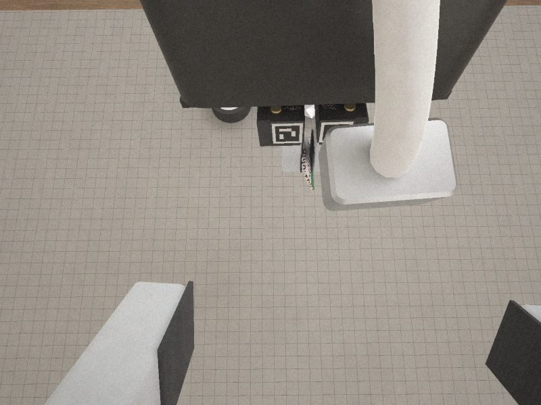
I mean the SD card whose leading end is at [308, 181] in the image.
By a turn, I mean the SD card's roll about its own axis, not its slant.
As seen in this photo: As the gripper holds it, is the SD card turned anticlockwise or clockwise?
Anticlockwise
